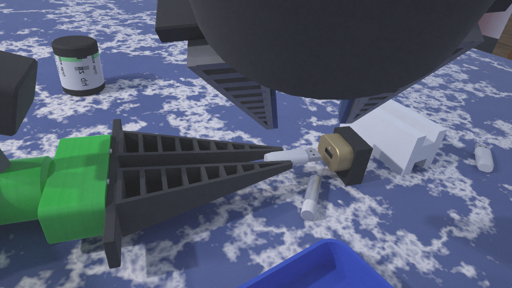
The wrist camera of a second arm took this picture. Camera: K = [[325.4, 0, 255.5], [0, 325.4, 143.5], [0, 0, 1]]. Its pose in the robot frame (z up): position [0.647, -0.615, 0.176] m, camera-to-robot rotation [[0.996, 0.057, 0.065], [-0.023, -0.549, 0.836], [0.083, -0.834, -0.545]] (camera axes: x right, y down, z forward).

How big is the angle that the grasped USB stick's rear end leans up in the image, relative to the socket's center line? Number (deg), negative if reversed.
0

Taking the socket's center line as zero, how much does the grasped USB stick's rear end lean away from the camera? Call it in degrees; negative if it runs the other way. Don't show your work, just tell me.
0

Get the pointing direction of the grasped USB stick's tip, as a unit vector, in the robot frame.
[0.96, 0.28, 0.00]

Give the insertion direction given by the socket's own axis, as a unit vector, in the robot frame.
[0.96, 0.28, 0.00]

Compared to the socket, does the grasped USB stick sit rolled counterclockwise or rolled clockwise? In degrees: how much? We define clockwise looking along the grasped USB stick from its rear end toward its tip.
Hard to tell from this view: probably between 18° clockwise and 15° counterclockwise. A closer look or another angle would help.

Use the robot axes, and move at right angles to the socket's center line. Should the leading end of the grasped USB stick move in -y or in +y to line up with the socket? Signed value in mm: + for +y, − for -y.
0.0

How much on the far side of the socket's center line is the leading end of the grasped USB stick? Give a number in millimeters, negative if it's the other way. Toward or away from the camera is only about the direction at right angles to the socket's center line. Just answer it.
0.0

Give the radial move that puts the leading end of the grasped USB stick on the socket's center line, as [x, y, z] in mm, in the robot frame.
[0.0, 0.0, 0.0]

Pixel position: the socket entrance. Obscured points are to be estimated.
(328, 153)

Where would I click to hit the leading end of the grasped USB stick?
(318, 154)

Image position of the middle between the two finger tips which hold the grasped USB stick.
(286, 157)

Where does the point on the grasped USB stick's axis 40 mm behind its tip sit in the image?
(273, 159)

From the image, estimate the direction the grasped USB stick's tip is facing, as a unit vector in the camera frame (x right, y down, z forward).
[0.95, -0.10, 0.30]

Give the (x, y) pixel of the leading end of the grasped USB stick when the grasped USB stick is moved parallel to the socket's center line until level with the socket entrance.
(328, 153)
